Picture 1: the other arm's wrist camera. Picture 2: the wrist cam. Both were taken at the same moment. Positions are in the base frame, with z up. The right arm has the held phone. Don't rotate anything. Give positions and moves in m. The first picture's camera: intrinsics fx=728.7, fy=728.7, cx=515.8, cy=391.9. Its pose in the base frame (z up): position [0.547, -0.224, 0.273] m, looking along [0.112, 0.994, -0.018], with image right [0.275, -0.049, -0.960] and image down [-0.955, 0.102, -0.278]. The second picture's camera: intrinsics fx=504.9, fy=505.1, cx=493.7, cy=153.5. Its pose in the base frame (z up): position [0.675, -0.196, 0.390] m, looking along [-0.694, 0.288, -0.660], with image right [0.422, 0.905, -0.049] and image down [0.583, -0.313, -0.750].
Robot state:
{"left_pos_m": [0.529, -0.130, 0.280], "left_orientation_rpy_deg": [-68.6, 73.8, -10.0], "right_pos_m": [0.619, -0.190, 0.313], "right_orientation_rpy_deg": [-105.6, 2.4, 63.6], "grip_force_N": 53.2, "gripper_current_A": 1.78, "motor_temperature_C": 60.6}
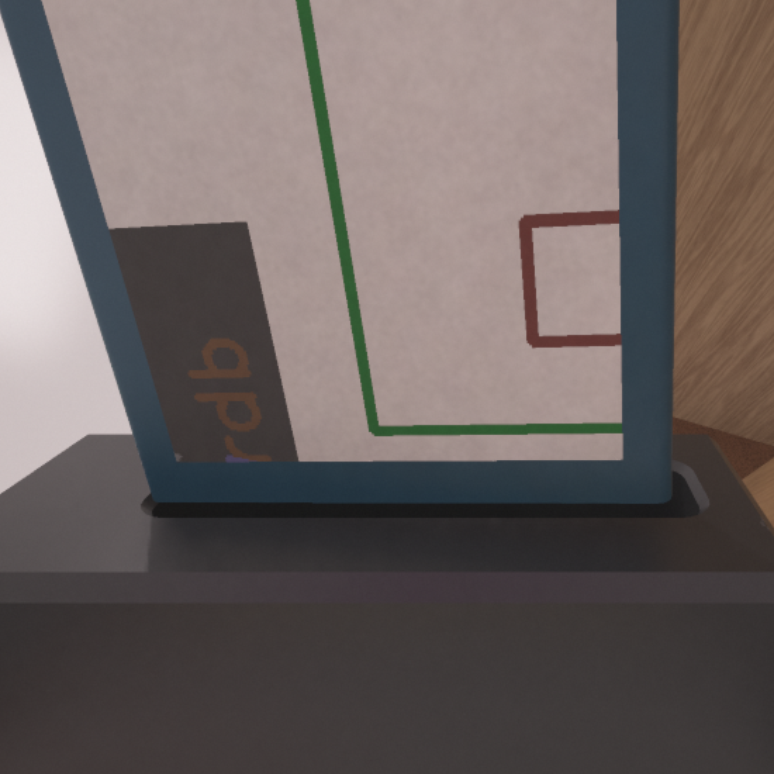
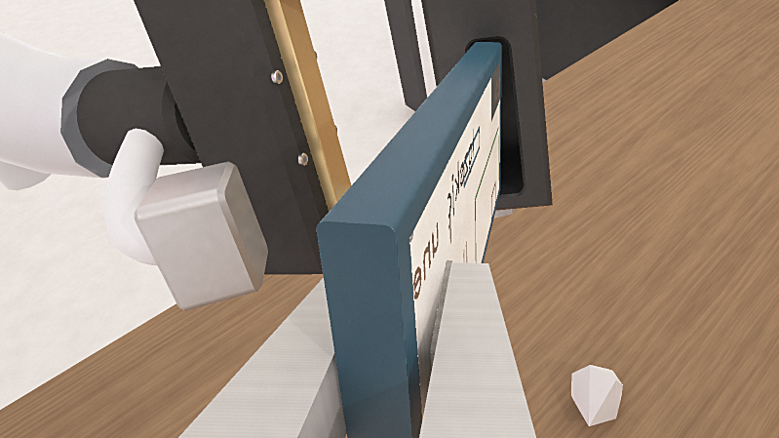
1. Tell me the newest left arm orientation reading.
[-68.6, 73.8, -10.0]

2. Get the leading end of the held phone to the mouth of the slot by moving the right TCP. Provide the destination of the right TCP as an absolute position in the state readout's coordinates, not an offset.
[0.619, -0.186, 0.311]
